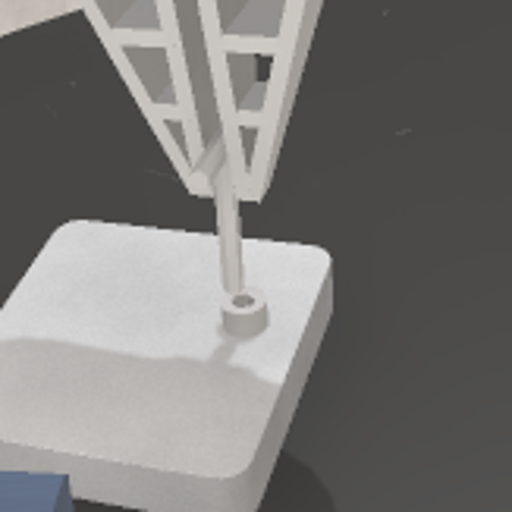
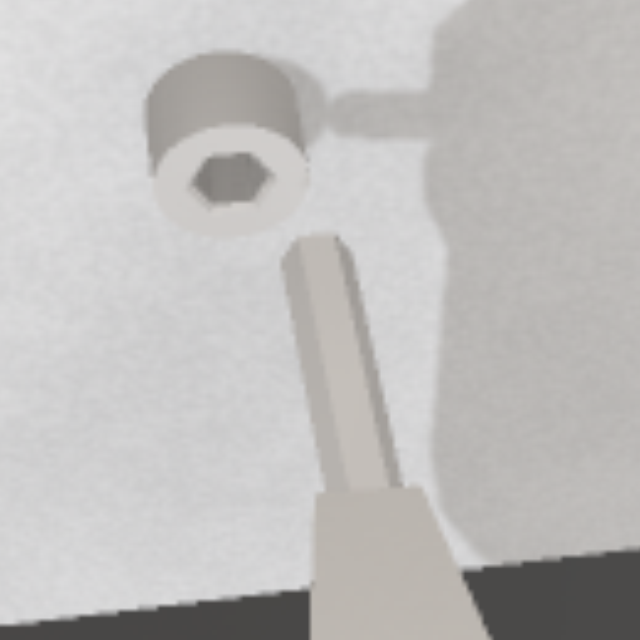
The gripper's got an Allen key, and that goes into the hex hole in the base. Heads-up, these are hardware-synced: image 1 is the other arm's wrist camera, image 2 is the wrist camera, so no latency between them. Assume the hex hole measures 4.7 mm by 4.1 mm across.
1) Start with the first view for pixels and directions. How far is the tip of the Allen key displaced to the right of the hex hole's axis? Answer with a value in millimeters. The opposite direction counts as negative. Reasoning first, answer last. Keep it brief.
Tip at (233, 288), hex hole at (243, 299)
Gap along the axis ≈ 6.3 mm
Pushed straight in, it lands at (236, 313)
Its miss has a component of 8.4 px to the left
Scale that way ≈ 4.96 px/mm
Offset = 8.4 / 4.96 = 1.7 mm
Answer: -1.7
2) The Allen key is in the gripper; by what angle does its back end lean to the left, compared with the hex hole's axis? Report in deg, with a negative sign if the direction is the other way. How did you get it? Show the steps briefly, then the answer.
Tip at (233, 288)
30 mm back along its center line: (224, 164)
If it were straight, that would be at (218, 160)
The difference has a component of 5.4 px to the right
At about 5.45 px/mm, that's 5.4 / 5.45 = 1.0 mm
Its back end leans asin(1.0 / 30) = 2° that way, so its tip points to the left
Answer: -2
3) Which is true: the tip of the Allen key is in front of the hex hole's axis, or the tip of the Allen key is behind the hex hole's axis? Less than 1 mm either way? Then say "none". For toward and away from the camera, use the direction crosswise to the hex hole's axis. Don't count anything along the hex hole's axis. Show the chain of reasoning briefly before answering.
The first view: tip at (233, 288), hex hole at (243, 299)
The second view: tip at (315, 254), hex hole at (231, 183)
Let g be the gap along the axis, d the offset away from the first view's camera, and s the offset to the right in the first view
s ≈ -1.7 mm
In the first view it looks 2.4 mm out along the axis: 0.78 g + 0.62 d = 2.4
In the second view it looks 4.3 mm across the axis (right is positive): -0.94 d - 0.34 s = 4.3
Solving: g = 6.2 mm, d = -4.0 mm
Answer: in front
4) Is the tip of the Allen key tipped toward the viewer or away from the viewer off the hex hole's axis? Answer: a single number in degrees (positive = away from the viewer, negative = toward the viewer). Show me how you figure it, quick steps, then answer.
If it were straight, the Allen key would be seen about 52° from end-on
It's seen about 50° from end-on
Its back end leans 52 - 50 = 2° toward the viewer, so its tip points away from the viewer
Answer: 2
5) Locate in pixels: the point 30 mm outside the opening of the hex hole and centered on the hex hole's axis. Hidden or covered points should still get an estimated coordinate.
(229, 176)
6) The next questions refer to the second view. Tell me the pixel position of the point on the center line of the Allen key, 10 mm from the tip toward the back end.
(341, 379)
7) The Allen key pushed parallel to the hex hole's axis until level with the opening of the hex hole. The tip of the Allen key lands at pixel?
(303, 177)
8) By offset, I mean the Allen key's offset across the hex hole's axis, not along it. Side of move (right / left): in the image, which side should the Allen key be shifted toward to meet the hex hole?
Left
